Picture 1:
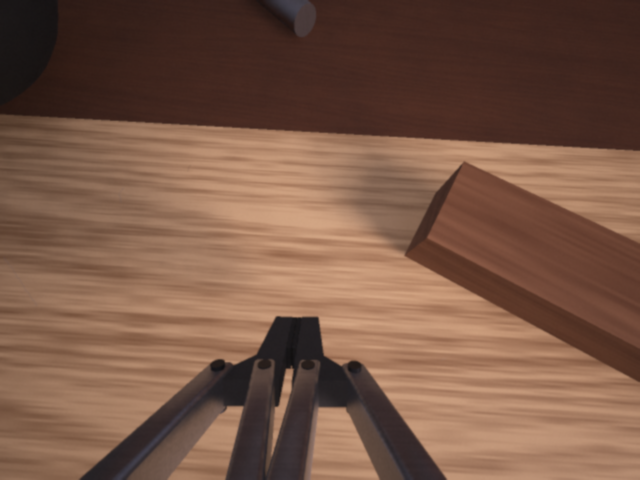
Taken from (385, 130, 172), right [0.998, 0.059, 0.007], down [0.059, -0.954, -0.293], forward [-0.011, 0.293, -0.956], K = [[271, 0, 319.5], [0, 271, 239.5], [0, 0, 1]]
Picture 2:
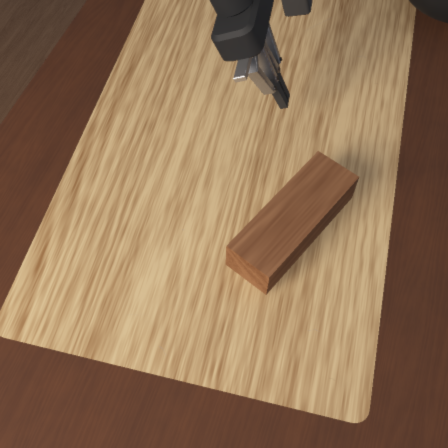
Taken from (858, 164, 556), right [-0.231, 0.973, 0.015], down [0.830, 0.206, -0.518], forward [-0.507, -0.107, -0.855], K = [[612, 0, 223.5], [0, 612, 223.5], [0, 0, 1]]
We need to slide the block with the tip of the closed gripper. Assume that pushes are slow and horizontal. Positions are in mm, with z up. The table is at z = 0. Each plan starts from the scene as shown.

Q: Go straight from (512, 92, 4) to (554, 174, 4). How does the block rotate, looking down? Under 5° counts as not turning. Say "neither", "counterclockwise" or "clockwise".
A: counterclockwise

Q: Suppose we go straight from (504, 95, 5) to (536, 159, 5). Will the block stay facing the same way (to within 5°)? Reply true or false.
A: false
